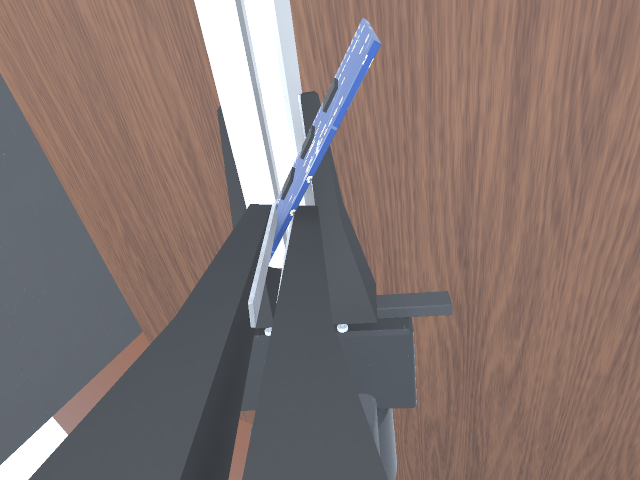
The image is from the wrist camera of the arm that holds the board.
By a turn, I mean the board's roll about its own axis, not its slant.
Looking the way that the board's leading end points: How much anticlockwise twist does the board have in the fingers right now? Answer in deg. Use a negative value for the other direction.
-24
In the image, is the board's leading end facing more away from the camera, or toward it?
away
